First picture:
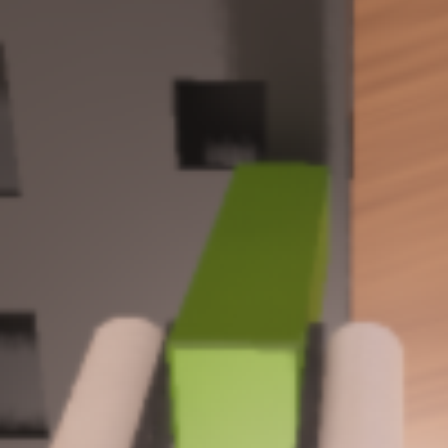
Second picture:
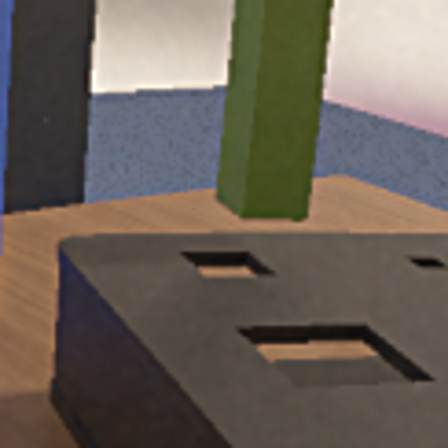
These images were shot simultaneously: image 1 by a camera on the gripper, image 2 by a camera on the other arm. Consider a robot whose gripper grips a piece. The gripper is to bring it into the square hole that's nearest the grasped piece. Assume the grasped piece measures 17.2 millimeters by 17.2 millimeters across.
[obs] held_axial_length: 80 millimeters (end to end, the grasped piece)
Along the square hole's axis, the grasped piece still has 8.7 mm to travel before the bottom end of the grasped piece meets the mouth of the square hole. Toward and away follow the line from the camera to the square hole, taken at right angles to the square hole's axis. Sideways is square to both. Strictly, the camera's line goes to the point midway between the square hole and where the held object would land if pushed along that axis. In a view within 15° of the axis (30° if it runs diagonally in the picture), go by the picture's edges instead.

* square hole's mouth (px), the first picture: (220, 126)
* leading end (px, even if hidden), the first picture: (284, 206)
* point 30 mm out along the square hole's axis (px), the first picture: (197, 172)
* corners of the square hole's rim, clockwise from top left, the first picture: (171, 78), (265, 81), (267, 171), (176, 169)
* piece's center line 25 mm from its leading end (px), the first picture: (273, 253)
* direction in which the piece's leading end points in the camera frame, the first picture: [-0.01, -0.43, 0.90]
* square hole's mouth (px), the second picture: (227, 263)
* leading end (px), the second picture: (260, 211)
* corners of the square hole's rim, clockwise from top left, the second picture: (179, 252), (247, 251), (277, 275), (206, 276)
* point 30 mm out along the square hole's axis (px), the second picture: (241, 137)
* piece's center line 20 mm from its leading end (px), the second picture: (269, 131)
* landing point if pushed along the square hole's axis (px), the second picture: (256, 246)
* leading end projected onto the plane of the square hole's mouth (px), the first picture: (288, 192)
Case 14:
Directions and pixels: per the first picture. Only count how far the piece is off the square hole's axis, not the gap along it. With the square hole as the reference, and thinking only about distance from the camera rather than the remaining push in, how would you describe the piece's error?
Further from the camera than the target
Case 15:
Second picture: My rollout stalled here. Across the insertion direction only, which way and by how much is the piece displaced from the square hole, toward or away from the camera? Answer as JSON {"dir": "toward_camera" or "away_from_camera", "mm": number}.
{"dir": "away_from_camera", "mm": 17.0}
